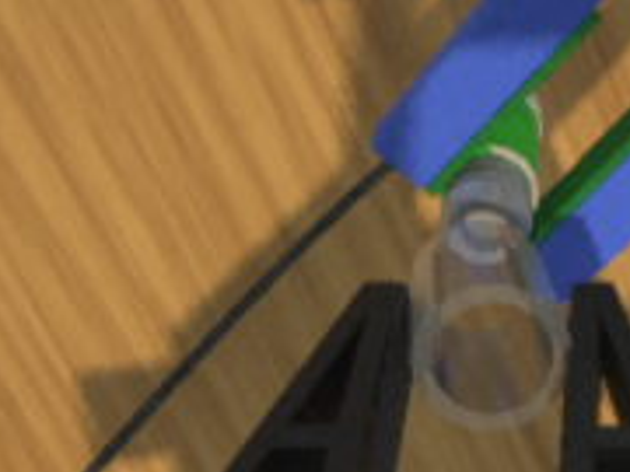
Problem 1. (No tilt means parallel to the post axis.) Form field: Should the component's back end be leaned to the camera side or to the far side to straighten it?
The back end should be leaned 8.3° to the far side.
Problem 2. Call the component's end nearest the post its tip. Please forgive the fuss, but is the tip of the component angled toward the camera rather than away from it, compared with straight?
No
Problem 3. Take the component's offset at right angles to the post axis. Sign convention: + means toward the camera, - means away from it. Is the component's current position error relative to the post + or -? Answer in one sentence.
The error is -.
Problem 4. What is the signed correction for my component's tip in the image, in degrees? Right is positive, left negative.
5.8°
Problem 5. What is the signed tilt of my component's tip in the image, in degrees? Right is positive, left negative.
-5.8°
